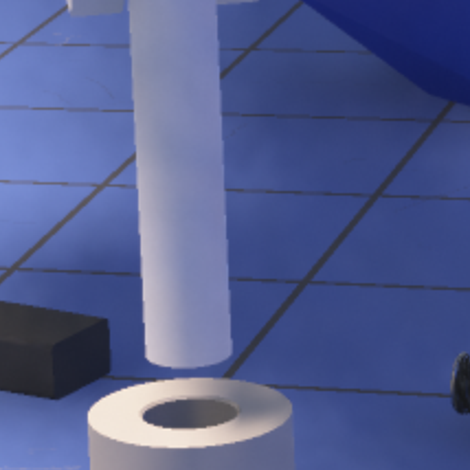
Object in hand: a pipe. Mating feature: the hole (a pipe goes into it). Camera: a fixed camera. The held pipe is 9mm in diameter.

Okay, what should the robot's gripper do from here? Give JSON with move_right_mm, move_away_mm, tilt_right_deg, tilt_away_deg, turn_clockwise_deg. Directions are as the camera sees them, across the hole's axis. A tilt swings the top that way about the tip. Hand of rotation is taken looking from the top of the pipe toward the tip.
{"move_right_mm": -0.2, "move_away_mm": 0.0, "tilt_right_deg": 0, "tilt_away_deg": 0, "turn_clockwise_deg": 0}
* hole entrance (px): [189, 411]
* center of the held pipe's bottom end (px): [188, 353]
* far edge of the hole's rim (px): [189, 396]
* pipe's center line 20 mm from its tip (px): [180, 170]
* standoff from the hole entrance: 6.4 mm
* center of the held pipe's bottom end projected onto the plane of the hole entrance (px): [191, 411]
